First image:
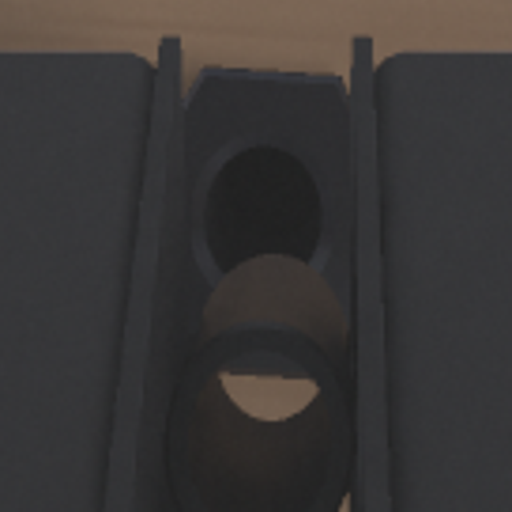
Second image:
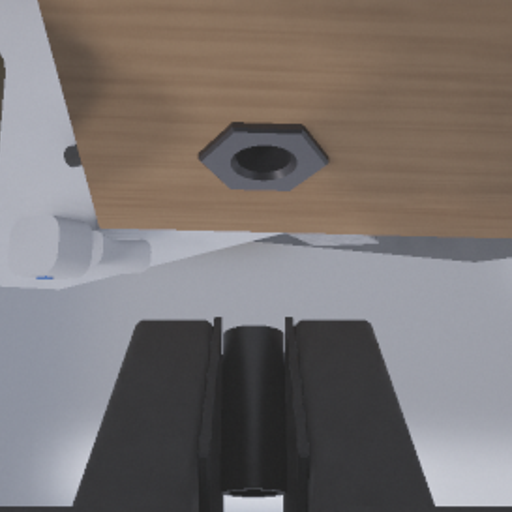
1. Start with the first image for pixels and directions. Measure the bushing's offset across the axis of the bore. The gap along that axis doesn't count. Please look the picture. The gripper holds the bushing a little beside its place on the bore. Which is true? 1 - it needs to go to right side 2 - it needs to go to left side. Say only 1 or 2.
2
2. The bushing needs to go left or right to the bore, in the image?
Left
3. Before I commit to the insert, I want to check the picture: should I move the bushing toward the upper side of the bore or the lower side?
Move it toward the upper side in the picture.
